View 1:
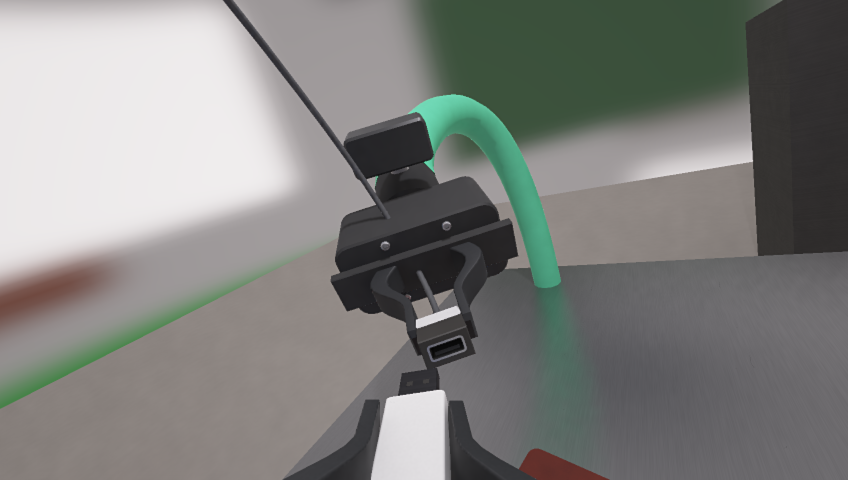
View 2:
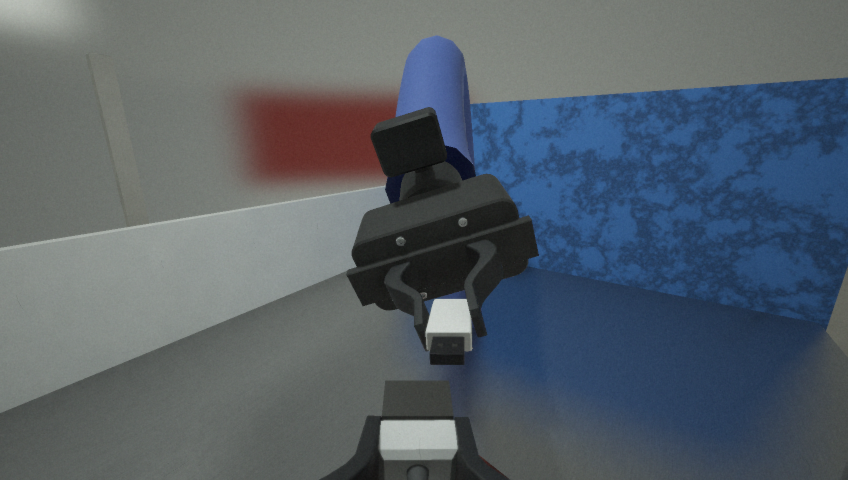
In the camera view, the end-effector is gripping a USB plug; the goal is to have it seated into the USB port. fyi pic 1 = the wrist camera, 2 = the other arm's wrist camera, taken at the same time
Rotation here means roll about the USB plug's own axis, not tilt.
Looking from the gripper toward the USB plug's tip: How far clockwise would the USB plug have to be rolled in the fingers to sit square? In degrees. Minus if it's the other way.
14.5
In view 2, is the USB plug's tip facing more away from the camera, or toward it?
Toward
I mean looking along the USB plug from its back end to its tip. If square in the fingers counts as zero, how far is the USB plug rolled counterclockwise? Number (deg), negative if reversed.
14.5
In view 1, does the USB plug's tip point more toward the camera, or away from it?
Away
